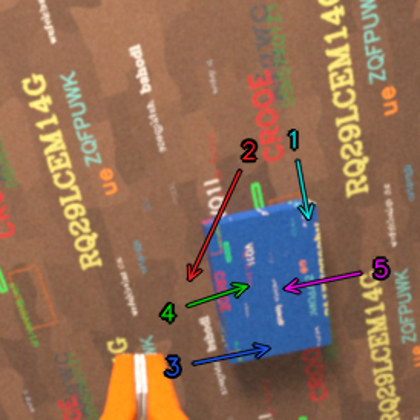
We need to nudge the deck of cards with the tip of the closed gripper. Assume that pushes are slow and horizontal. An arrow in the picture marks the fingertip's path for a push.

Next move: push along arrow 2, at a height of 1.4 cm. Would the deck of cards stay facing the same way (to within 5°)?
No.
